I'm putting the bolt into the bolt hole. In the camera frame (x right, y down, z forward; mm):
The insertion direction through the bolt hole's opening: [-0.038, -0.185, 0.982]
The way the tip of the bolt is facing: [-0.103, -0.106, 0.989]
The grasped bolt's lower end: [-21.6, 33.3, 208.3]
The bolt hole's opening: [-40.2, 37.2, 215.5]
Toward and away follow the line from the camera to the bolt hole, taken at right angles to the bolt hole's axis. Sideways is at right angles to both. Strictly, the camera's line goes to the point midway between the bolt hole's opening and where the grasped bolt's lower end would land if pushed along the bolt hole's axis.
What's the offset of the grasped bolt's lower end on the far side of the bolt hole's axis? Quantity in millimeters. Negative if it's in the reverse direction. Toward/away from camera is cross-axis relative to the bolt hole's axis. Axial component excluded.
-10
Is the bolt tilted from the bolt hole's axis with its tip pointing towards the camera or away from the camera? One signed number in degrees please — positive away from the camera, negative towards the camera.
6
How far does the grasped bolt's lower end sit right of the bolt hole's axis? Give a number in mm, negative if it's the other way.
16
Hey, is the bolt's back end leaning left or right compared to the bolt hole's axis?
Right
